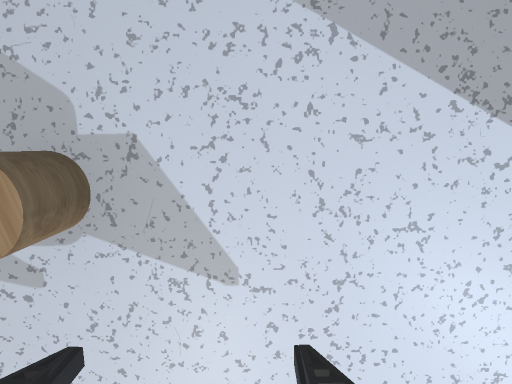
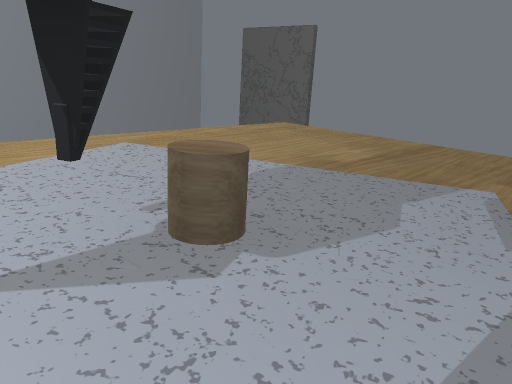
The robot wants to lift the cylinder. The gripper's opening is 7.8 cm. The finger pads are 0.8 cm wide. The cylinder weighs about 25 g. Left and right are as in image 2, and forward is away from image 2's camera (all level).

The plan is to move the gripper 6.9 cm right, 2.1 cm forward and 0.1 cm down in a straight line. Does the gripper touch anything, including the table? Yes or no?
Yes
